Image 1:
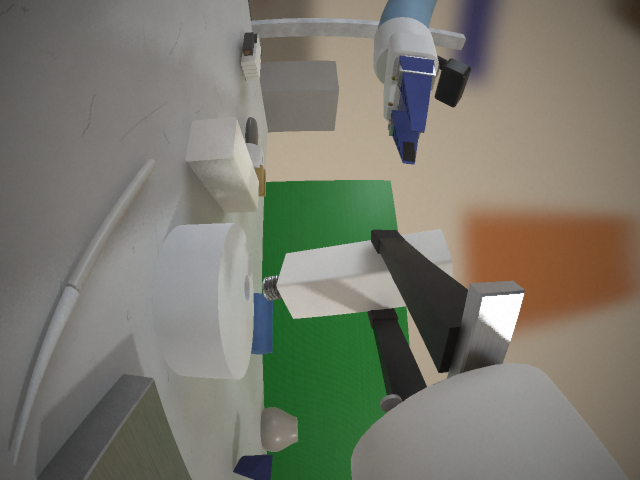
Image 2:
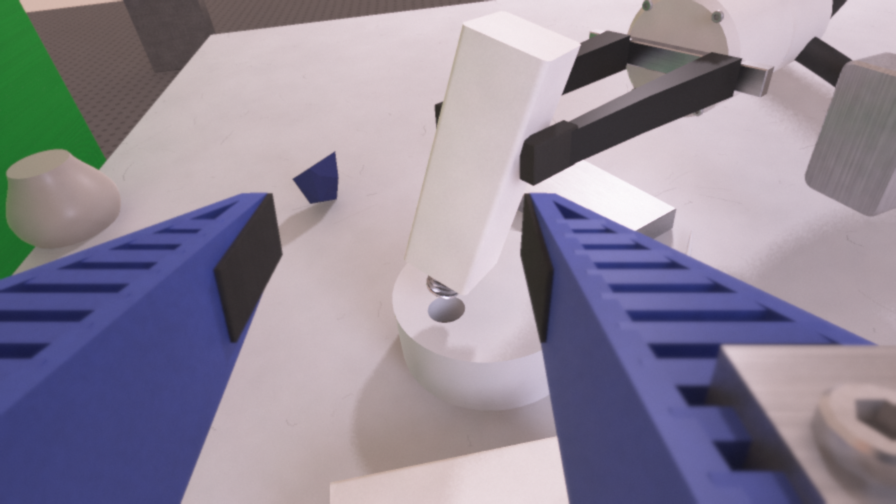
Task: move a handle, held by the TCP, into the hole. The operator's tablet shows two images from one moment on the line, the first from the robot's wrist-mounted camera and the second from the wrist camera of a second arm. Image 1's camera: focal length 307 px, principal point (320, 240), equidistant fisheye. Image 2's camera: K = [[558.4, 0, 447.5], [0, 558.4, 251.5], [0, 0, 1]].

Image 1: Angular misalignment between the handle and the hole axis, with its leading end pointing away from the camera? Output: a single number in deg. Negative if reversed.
+18

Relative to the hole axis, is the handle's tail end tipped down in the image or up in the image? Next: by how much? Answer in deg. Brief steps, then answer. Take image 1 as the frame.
Leading end at (267, 288)
50 mm back along its center line: (342, 279)
If it were straight, that would be at (344, 286)
The difference has a component of 6.9 px up in the image
At about 1.59 px/mm, that's 6.9 / 1.59 = 4.3 mm
Its tail end leans asin(4.3 / 50) = 5° that way, so its leading end points down in the image
Final answer: 5° up
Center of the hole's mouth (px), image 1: (247, 288)
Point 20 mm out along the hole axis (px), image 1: (277, 287)
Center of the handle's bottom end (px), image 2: (442, 287)
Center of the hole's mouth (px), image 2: (446, 309)
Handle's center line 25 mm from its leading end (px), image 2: (456, 244)
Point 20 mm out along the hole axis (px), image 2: (441, 276)
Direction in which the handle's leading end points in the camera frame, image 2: [-0.23, 0.75, 0.62]
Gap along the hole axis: 13.4 mm
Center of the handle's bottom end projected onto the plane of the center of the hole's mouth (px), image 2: (445, 308)
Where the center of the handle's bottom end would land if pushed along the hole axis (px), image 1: (247, 288)

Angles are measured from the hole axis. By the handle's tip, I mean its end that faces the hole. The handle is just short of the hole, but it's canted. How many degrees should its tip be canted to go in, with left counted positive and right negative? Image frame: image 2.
-19°

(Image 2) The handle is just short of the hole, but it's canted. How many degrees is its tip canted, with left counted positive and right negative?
+19°
